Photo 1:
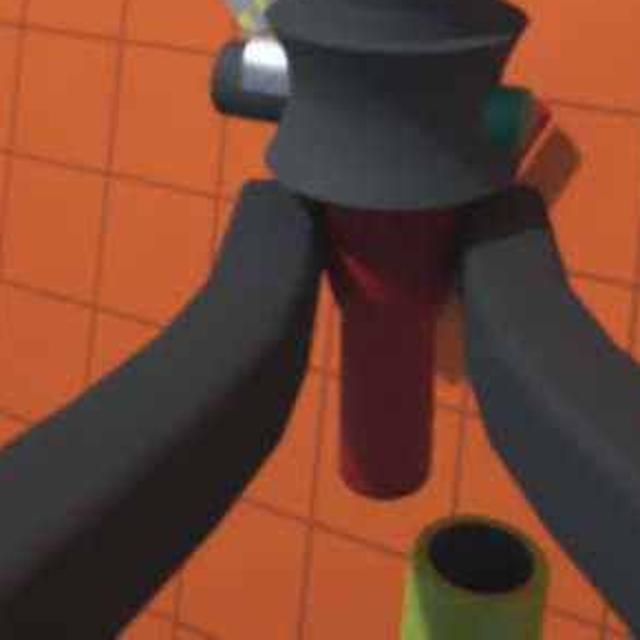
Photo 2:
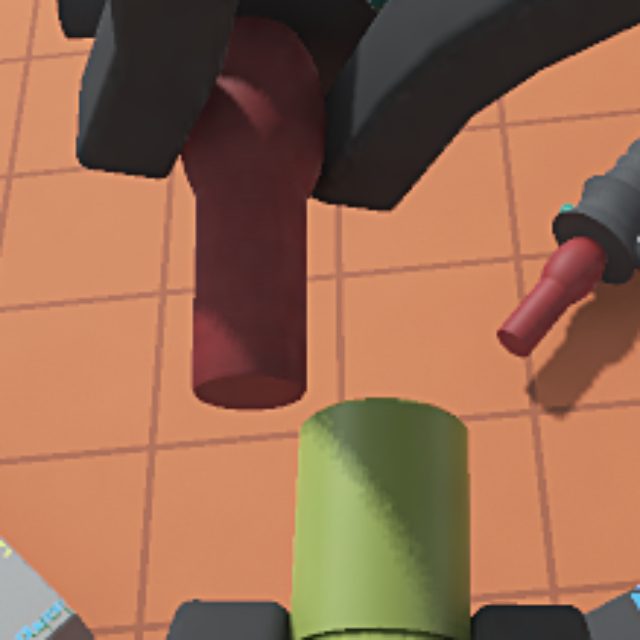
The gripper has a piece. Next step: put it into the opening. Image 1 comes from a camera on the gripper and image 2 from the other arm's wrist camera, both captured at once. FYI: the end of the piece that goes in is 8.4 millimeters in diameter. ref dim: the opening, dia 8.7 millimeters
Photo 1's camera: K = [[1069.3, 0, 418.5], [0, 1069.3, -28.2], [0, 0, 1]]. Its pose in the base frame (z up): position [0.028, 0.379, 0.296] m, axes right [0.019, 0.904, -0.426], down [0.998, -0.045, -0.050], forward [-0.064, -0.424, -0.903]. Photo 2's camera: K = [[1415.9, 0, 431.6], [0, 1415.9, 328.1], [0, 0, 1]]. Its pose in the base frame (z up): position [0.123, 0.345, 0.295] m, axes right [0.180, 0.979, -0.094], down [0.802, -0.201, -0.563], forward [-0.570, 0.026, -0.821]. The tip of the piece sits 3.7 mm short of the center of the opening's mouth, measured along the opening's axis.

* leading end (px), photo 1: (384, 469)
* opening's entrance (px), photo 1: (480, 556)
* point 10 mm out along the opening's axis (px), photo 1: (494, 446)
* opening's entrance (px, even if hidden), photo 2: (384, 430)
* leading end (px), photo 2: (249, 393)
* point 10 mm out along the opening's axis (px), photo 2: (387, 305)
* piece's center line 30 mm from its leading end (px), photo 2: (253, 39)
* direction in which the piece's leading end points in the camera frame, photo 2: [0.03, 0.93, -0.36]
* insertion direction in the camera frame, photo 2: [0.00, 0.89, -0.46]
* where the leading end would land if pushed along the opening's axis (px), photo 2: (246, 440)
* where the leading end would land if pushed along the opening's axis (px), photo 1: (380, 507)
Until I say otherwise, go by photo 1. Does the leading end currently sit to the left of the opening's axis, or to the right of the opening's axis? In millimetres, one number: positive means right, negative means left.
-9.1
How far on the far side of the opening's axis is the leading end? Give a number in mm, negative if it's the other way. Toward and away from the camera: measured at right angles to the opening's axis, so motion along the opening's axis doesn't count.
4.5
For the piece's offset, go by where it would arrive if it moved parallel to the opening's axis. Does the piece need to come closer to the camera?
Yes.
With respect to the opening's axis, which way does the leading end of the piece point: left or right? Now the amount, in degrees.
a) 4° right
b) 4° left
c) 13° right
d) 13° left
a
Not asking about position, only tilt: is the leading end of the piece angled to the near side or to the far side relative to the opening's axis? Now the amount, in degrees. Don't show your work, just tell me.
far side, 6°
